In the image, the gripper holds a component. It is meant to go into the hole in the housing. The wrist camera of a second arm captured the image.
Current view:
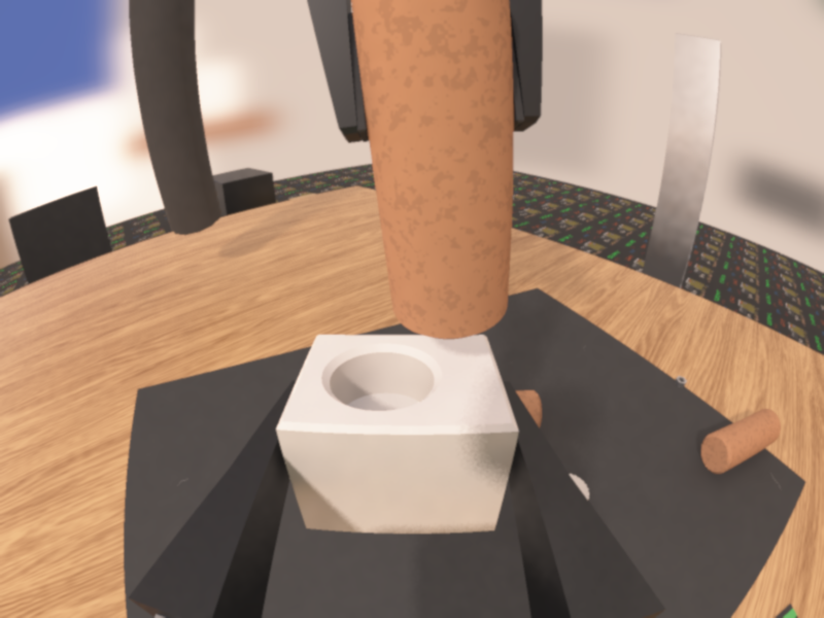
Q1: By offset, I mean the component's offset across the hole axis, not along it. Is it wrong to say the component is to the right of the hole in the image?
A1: No
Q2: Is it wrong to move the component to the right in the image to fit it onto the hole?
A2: Yes
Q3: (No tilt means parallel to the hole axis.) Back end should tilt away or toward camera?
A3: away
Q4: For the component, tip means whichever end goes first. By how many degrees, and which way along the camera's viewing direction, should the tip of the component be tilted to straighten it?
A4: 13° toward the camera
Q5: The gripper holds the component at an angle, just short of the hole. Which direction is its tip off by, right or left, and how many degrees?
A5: Right, 5 degrees
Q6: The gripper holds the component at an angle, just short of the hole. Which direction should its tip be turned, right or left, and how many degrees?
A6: Left, 5 degrees
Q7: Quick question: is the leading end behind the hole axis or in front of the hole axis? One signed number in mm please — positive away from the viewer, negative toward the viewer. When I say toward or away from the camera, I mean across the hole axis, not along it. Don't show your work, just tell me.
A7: +1.4
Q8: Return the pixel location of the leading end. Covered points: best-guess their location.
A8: (450, 306)
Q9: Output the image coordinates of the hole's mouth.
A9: (381, 372)
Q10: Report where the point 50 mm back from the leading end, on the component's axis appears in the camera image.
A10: (439, 107)
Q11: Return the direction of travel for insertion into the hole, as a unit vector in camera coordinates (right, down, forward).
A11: [0.00, 0.91, 0.41]
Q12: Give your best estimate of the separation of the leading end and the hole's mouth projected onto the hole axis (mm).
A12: 19.8 mm
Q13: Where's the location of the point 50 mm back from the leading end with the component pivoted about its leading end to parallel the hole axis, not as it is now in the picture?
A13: (455, 106)
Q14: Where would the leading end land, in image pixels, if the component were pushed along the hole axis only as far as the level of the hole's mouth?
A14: (447, 370)
